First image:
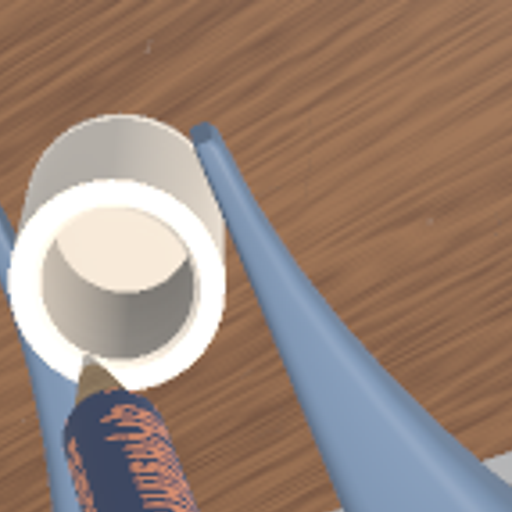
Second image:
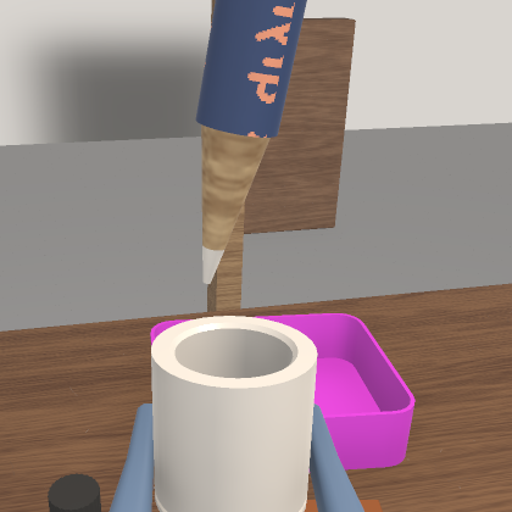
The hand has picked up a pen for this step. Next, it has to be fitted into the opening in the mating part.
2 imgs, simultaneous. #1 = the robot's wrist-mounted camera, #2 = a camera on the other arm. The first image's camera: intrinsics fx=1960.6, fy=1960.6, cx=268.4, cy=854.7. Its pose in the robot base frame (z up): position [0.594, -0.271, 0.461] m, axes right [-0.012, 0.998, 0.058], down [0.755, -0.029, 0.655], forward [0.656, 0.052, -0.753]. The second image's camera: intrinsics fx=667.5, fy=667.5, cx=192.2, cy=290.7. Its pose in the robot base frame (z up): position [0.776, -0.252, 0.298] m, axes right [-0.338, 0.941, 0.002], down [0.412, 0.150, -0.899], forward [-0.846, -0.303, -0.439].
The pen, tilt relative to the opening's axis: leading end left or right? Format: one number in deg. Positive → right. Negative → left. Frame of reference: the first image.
-10
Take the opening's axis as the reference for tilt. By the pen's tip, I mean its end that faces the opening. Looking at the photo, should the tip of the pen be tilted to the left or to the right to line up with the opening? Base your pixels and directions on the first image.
To the right.
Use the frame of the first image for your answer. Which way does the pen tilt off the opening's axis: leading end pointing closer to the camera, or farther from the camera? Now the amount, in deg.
2 degrees farther
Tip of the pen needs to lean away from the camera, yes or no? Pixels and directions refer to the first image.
No
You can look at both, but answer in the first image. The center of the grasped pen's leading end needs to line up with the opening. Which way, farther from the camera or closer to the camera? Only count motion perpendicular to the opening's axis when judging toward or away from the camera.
closer
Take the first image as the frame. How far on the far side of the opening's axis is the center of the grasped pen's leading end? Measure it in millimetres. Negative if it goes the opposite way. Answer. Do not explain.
4.3
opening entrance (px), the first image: (117, 288)
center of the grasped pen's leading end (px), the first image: (87, 358)
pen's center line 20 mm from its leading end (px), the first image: (111, 430)
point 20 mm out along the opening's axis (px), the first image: (110, 355)
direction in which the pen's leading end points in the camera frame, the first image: [-0.20, -0.57, 0.79]
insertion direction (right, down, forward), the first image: [-0.03, -0.59, 0.81]
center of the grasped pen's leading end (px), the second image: (206, 282)
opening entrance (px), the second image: (233, 347)
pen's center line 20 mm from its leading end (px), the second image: (233, 141)
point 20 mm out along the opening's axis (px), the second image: (236, 218)
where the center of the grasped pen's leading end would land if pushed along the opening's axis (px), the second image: (206, 355)
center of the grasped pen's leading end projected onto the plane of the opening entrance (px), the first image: (92, 321)
